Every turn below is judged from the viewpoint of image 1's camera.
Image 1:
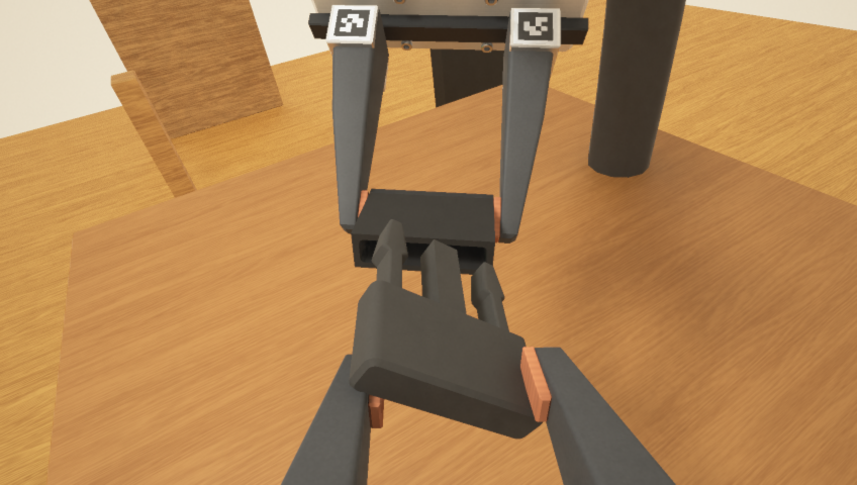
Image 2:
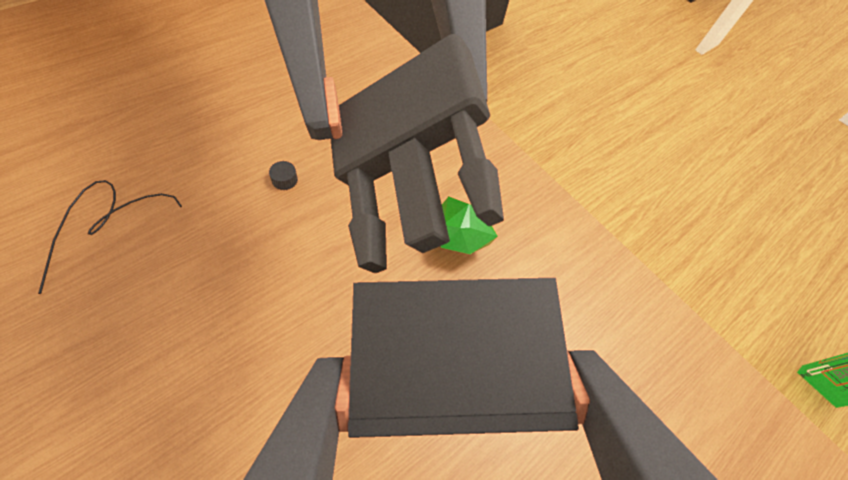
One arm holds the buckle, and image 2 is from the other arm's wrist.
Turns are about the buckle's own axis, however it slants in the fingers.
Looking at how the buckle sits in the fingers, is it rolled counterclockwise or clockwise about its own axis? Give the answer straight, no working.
Clockwise

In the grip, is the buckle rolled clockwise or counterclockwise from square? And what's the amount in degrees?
Clockwise, 31 degrees
